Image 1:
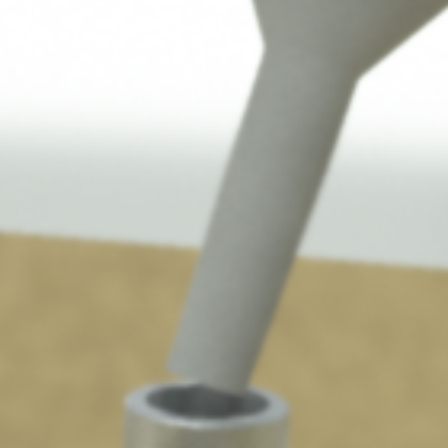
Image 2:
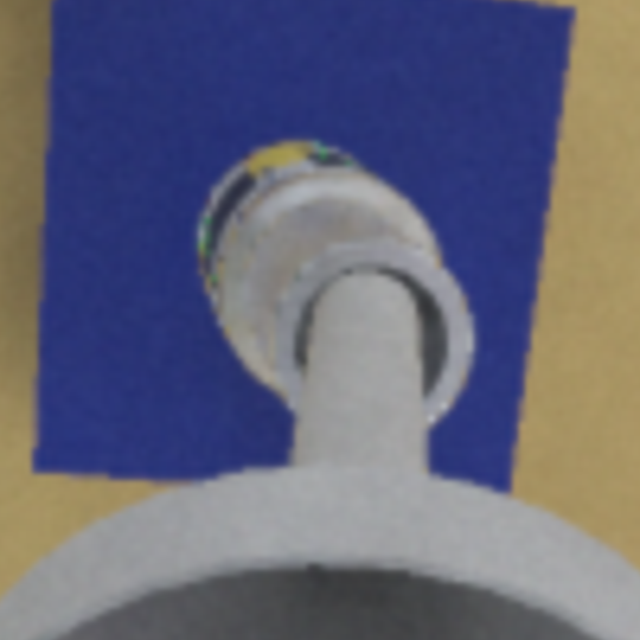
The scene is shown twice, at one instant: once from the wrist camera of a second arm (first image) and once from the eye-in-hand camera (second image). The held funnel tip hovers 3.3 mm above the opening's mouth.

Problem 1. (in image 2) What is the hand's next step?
Swing the held funnel's tail end 9 degrees right and 17 degrees up in the image, pivoting on its tip. Shift the held funnel 1.1 mm right and 3.0 mm down in the image. Then slide it straight in.
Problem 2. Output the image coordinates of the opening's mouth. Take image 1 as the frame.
(207, 400)
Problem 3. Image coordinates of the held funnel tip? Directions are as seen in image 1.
(204, 382)
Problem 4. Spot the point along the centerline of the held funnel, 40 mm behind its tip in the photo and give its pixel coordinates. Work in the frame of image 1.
(305, 81)
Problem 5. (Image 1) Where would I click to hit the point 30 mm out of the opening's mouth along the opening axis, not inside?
(218, 167)
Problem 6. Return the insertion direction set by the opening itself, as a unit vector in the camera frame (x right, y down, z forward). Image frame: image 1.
[-0.05, 0.98, 0.18]
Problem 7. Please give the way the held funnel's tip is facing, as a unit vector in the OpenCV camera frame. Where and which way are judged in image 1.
[-0.32, 0.95, -0.01]
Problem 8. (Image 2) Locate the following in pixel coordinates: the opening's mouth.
(372, 345)
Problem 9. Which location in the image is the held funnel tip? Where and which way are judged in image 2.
(365, 321)
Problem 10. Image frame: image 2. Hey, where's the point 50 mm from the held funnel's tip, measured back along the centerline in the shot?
(352, 603)
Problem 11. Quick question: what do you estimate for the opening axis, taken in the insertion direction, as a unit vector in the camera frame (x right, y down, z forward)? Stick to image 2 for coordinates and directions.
[-0.16, -0.40, 0.90]
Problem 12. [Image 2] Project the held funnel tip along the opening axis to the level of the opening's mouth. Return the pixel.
(361, 315)
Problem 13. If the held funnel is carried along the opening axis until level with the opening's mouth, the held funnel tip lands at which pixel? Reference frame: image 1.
(203, 407)
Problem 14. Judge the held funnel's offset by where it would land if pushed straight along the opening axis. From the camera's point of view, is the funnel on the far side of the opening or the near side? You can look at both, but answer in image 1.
The near side
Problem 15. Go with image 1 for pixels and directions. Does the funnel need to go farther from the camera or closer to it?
Farther from the camera, by 3.2 mm.
